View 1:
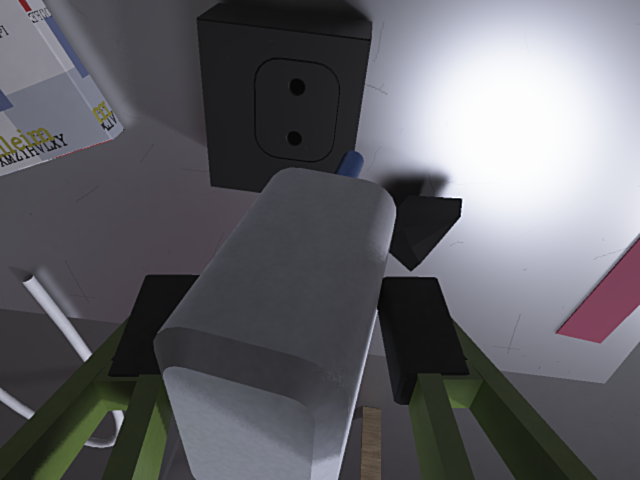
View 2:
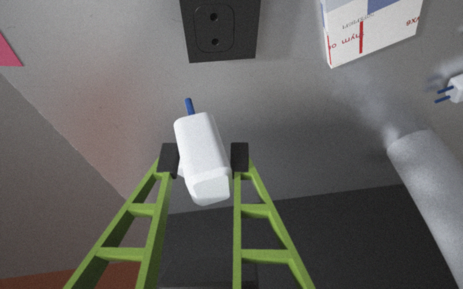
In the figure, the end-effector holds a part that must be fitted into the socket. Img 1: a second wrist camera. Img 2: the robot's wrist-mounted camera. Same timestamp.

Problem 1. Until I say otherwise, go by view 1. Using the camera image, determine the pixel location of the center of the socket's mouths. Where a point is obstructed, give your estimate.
x=295, y=113
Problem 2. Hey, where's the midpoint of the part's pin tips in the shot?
x=349, y=200
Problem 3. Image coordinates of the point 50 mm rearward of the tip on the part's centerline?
x=261, y=409
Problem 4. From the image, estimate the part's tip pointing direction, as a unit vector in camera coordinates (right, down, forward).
[0.27, -0.59, 0.76]
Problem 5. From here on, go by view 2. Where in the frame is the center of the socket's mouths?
x=214, y=30
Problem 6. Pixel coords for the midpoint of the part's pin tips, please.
x=190, y=111
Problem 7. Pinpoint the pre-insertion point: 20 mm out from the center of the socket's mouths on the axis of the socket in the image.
x=217, y=45
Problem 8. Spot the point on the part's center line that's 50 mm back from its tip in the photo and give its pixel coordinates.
x=210, y=182
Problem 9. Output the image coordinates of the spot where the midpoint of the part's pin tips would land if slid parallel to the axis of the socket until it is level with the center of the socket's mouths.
x=188, y=47
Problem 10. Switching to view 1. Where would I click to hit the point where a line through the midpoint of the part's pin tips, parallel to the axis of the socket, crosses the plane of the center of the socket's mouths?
x=360, y=86
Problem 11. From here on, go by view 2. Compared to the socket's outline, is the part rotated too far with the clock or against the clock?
against
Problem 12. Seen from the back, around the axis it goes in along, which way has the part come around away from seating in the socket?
Counterclockwise
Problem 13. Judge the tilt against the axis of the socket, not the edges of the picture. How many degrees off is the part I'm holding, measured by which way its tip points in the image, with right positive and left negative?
-9°
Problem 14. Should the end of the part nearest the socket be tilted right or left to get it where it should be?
right
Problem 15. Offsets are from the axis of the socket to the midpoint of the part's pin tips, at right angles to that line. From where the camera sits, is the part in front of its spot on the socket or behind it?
behind
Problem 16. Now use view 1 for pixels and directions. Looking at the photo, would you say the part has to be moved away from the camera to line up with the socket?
Yes
